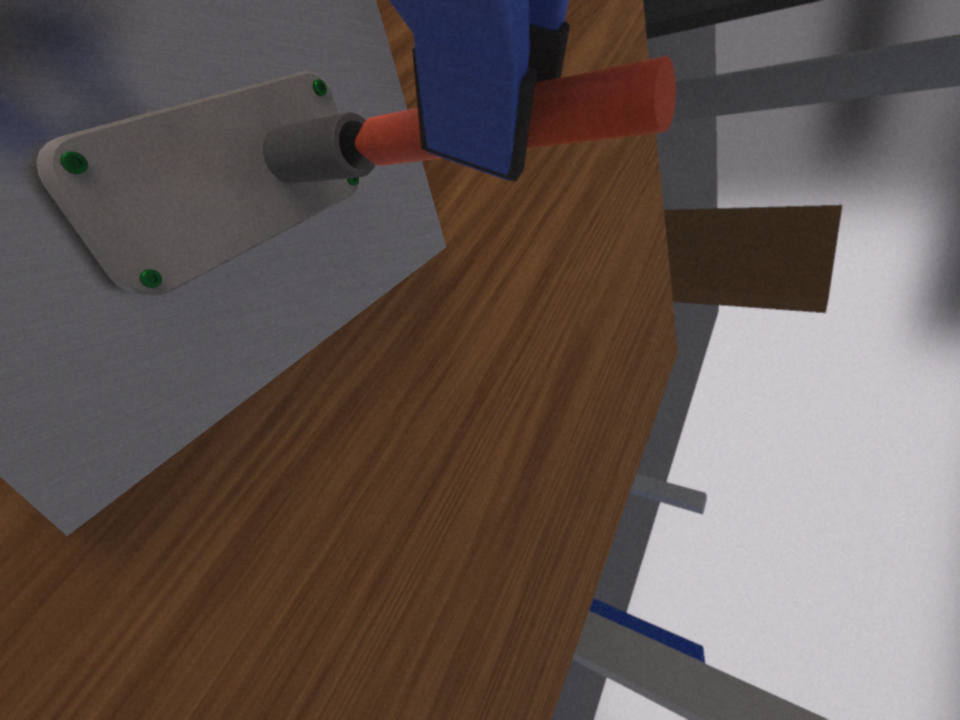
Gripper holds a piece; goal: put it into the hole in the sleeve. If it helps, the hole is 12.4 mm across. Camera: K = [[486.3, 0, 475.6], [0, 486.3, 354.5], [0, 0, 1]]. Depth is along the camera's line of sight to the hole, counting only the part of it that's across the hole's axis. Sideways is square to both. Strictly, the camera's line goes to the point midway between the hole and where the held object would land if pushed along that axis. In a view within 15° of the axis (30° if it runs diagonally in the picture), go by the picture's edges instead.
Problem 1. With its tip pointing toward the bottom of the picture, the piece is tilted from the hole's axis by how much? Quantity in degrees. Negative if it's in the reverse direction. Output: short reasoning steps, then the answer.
Tip at (360, 144)
50 mm back along its center line: (515, 119)
If it were straight, that would be at (520, 120)
The difference has a component of 1.9 px toward the top of the picture
At about 5.16 px/mm, that's 1.9 / 5.16 = 0.4 mm
Its rear end leans asin(0.4 / 50) = 0° that way
So: 0

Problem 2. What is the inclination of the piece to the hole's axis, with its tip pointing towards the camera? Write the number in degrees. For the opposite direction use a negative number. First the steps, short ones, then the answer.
If it were straight, the piece would be seen about 43° from end-on
It's seen about 41° from end-on
Its rear end leans 43 - 41 = 2° nearer to the camera, so its tip points further from the camera
So: -2
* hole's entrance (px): (356, 145)
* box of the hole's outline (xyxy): [338, 120, 373, 169]
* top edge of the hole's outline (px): (351, 120)
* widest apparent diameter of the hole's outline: 50 px
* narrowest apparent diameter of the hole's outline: 33 px
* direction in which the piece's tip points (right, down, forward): [-0.80, -0.15, 0.59]
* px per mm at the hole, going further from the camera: 2.7
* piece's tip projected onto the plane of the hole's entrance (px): (356, 145)
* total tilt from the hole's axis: 2°
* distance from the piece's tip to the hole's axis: 0.1 mm
